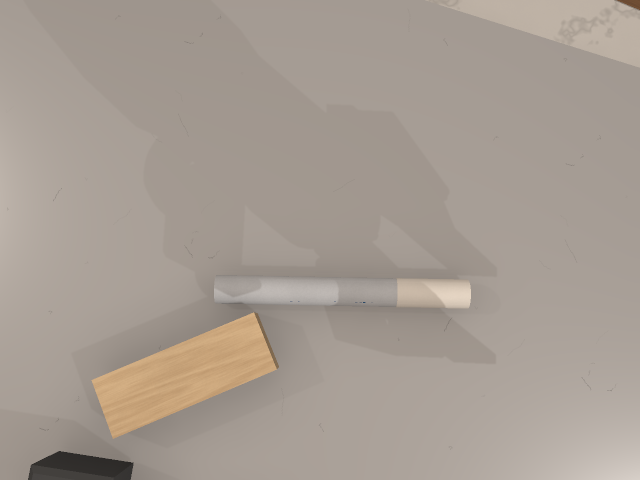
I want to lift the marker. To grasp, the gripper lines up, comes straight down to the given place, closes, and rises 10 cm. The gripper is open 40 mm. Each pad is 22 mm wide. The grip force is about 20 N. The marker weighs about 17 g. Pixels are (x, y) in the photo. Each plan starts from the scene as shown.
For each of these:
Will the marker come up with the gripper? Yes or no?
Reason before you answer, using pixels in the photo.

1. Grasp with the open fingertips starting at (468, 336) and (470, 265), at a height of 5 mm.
Way in: clear.
The fingers overlap it by 11 mm from their tips.
Width at the pads: 15 mm
Once gripped, the pads press on it head-on.
Weight: about 17 g
Center of mass: (342, 291), 66 mm horizontally from the middle of where it's gripped
The pads can hold that.
Answer: Yes

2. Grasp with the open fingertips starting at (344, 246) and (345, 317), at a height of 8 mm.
Way in: clear.
The fingers overlap it by 8 mm from their tips.
Width at the pads: 16 mm
Once gripped, the pads press on it head-on.
Weight: about 17 g
Center of mass: (342, 291), 1 mm horizontally from the middle of where it's gripped
The pads can hold that.
Answer: Yes

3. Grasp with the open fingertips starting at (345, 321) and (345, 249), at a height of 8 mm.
Way in: clear.
The fingers overlap it by 8 mm from their tips.
Width at the pads: 16 mm
Once gripped, the pads press on it about 5° from head-on.
Weight: about 17 g
Center of mass: (342, 291), 1 mm horizontally from the middle of where it's gripped
The pads can hold that.
Answer: Yes
